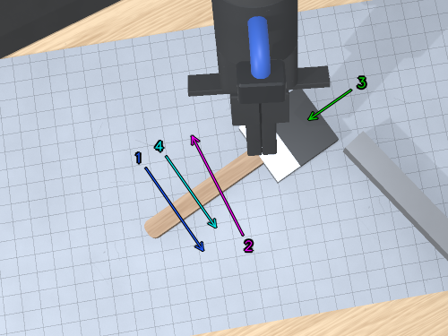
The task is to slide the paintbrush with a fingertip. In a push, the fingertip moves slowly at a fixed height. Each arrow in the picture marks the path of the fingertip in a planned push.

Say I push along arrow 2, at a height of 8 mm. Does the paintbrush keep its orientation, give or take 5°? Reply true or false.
false
